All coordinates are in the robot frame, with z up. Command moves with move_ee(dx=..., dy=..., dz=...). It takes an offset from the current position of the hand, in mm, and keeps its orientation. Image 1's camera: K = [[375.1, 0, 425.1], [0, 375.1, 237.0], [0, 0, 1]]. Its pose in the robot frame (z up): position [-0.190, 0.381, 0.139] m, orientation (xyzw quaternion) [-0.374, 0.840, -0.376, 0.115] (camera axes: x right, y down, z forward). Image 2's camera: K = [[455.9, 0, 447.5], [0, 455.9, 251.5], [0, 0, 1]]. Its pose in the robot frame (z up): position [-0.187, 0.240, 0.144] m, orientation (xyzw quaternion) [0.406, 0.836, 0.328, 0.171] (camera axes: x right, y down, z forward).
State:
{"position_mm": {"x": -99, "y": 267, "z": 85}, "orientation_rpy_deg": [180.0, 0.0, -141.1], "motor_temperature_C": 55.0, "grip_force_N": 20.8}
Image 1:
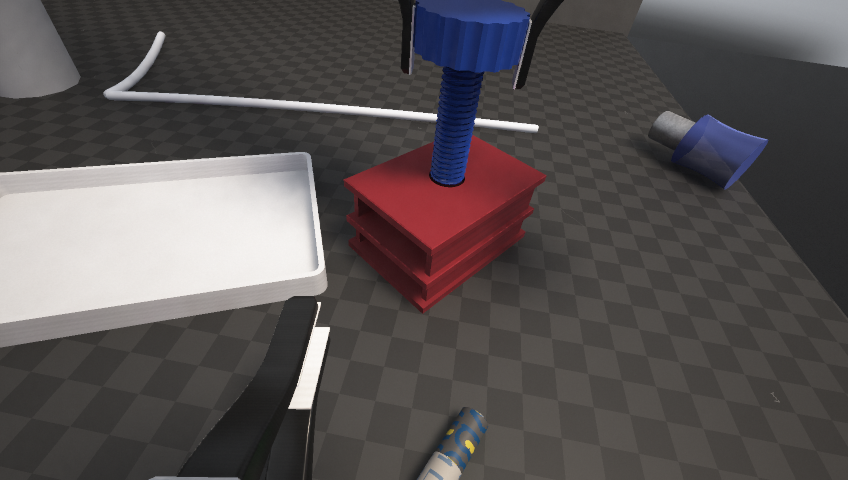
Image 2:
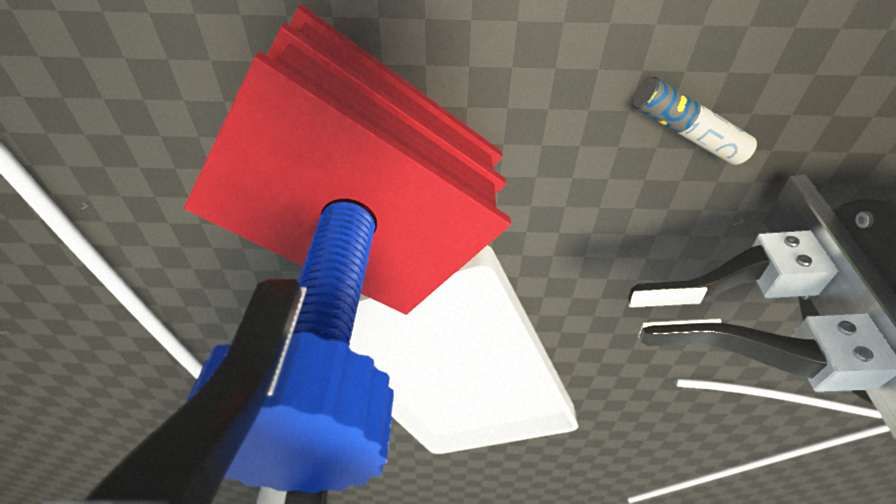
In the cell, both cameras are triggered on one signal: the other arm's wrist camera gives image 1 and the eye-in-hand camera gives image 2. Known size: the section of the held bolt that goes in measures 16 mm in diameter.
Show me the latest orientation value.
[180.0, 0.0, -141.1]
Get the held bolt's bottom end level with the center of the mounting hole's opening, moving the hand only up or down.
move_ee(dx=0, dy=0, dz=0)
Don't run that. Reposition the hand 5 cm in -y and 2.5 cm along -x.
move_ee(dx=-25, dy=-50, dz=0)
